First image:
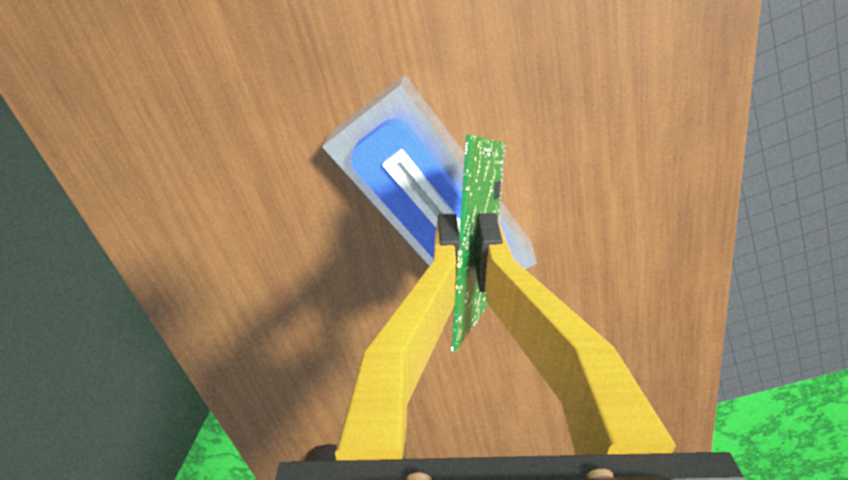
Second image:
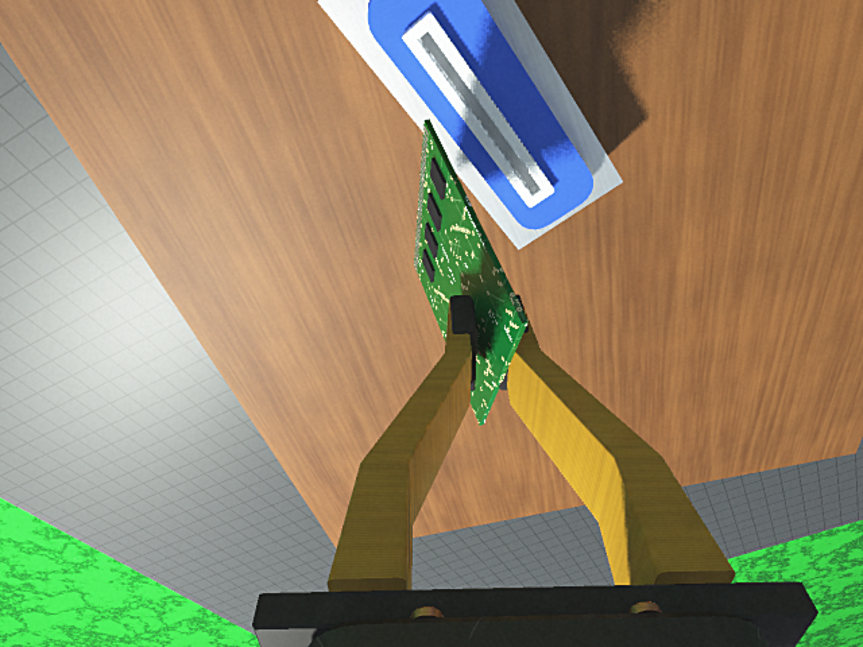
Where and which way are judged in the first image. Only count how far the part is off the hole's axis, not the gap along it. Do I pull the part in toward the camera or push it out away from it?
Push it out away from the camera, 12 mm.
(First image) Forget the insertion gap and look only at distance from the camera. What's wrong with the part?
Too close to the camera.
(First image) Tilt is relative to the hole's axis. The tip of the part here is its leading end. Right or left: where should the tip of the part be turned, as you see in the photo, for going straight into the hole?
left
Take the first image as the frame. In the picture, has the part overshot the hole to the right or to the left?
It has overshot to the right.
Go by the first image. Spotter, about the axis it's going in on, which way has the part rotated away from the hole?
Clockwise
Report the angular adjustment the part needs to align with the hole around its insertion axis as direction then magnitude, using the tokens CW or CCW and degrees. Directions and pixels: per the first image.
CCW 37
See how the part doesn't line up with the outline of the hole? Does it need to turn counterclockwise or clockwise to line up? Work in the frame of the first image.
counterclockwise
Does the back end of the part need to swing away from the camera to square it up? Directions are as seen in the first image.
Yes
